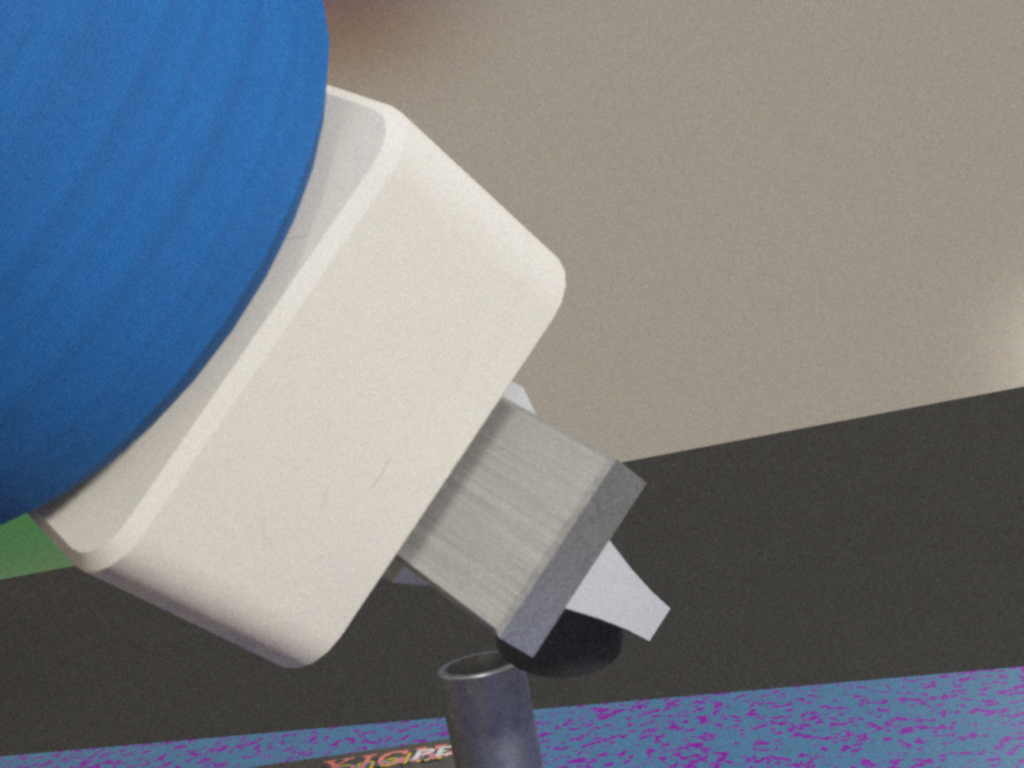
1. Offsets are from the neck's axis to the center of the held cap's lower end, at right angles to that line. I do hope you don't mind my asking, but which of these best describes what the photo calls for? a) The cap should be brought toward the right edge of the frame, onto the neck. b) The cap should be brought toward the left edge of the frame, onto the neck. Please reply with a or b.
b
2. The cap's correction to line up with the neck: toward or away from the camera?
Away
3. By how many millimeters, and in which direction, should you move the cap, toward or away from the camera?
20.6 mm away from the camera
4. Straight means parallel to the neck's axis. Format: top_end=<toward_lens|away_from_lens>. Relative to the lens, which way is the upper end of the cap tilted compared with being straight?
top_end=toward_lens
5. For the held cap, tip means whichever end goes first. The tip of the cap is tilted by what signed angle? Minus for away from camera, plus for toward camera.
-20.4°
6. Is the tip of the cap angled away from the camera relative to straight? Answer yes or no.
yes
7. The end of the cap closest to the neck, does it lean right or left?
It leans left.
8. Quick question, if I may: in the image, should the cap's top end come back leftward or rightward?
It should come back 8.6° leftward.
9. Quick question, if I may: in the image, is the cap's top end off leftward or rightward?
It is off 8.6° rightward.
